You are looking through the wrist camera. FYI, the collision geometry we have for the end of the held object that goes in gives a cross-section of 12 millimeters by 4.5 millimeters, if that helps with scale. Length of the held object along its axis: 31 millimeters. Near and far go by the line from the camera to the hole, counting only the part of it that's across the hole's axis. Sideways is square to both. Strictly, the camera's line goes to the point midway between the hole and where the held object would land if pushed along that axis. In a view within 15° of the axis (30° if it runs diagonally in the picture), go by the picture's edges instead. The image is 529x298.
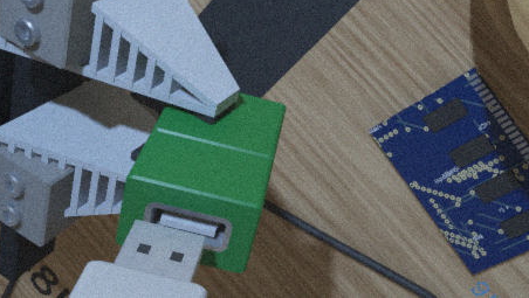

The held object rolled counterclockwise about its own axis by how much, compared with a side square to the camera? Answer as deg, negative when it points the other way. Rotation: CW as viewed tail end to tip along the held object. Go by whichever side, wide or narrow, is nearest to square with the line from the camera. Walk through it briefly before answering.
Across its tip, its midline runs from [133, 228] to [204, 245]
Square to the camera, that would run from [134, 224] to [203, 249]
So it's rolled about 8° counterclockwise
=> 8

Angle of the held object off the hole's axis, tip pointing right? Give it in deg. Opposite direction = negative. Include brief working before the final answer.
Tip at [169, 237]
10 mm back along its center line: [149, 284]
If it were straight, that would be at [150, 285]
The difference has a component of 0.7 px left
At about 6.63 px/mm, that's 0.7 / 6.63 = 0.1 mm
Its tail end leans asin(0.1 / 10) = 1° that way, so its tip points right
=> 1
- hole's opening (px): [187, 227]
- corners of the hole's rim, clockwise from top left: [152, 206], [226, 224], [220, 247], [147, 230]
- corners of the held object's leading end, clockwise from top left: [135, 218], [206, 235], [202, 255], [131, 238]
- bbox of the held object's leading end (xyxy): [131, 218, 206, 255]
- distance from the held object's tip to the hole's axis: 2.2 mm
